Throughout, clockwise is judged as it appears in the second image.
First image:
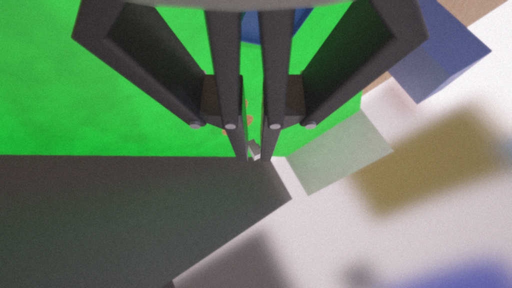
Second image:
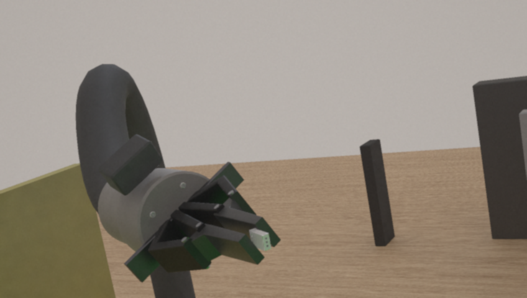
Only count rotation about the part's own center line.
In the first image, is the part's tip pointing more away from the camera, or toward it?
away

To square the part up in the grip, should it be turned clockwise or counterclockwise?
counterclockwise

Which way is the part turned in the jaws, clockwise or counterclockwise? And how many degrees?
28° clockwise
